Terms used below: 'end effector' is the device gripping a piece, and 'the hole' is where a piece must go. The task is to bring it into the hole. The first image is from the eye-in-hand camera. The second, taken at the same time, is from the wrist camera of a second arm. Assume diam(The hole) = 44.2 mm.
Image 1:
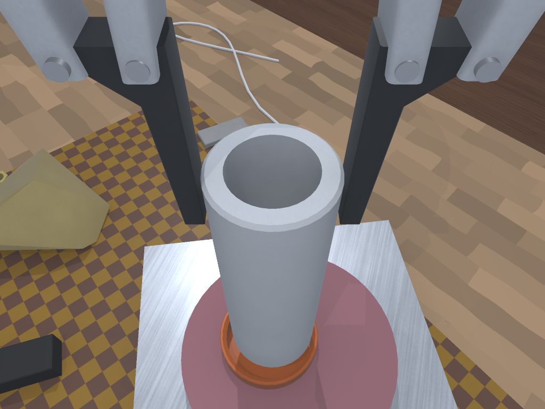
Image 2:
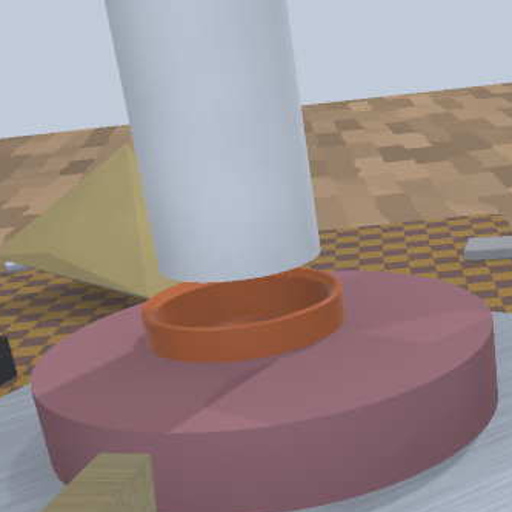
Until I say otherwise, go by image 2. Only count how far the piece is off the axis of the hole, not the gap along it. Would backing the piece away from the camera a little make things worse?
No
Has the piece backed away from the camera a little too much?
No
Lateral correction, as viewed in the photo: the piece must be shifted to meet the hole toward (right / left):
Left
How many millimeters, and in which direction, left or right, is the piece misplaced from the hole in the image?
1.2 mm, right
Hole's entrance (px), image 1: (268, 332)
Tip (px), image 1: (272, 326)
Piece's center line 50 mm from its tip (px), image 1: (272, 279)
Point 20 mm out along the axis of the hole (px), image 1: (268, 318)
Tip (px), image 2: (240, 258)
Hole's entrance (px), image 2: (242, 295)
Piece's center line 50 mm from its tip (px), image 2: (204, 44)
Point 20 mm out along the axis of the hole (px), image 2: (228, 216)
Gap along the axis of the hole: 9.6 mm
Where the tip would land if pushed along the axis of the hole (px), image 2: (247, 295)
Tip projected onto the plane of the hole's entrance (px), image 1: (272, 332)
